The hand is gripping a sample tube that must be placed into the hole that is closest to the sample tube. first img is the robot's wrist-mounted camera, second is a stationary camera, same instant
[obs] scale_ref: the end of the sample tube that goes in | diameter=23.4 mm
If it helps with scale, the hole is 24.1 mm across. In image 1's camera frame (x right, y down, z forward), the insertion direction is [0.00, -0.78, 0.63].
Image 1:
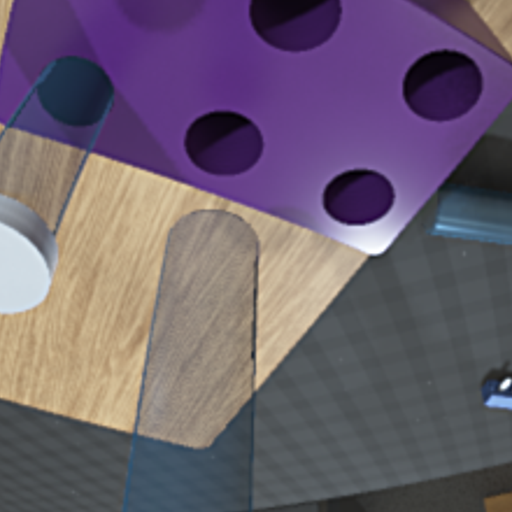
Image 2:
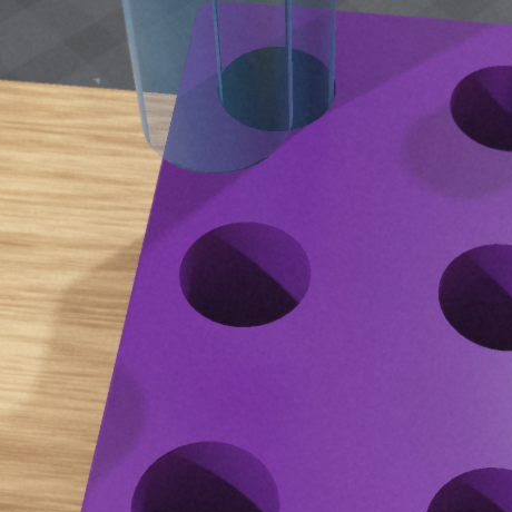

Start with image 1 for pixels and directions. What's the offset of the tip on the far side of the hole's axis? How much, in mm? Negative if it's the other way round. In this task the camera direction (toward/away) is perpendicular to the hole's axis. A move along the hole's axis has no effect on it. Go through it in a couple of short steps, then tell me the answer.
Image 1: tip at (213, 242), hole at (223, 144)
Image 2: tip at (217, 121), hole at (245, 273)
Let g be the gap along the axis, d the offset away from image 1's camera, and s the offset to the right in image 1
s ≈ 0.6 mm
In image 1 it looks 24.7 mm out along the axis: 0.55 g + 0.83 d = 24.7
In image 2 it looks -2.7 mm across the axis (right is positive): -1.0 d + 0.1 s = -2.7
Solving: g = 40.7 mm, d = 2.8 mm
Final answer: 2.8
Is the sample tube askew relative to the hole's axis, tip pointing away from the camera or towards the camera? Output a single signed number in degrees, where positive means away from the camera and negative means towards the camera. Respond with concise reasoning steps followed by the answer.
Tip at (213, 242)
50 mm back along its center line: (195, 415)
If it were straight, that would be at (195, 415)
The difference has a component of 0.0 px towards the camera
At about 2.48 px/mm, that's 0.0 / 2.48 = 0.0 mm
Its tail end leans asin(0.0 / 50) = 0° that way
Final answer: 0
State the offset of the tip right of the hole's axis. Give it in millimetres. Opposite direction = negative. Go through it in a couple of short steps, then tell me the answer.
Tip at (213, 242), hole at (223, 144)
Gap along the axis ≈ 40.8 mm
Pushed straight in, it lands at (224, 152)
Its miss has a component of 1.9 px right
Scale that way ≈ 3.3 px/mm
Offset = 1.9 / 3.3 = 0.6 mm
Final answer: 0.6
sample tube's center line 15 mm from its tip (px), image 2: (211, 48)
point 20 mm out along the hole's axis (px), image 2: (240, 202)
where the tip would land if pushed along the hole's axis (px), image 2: (230, 277)
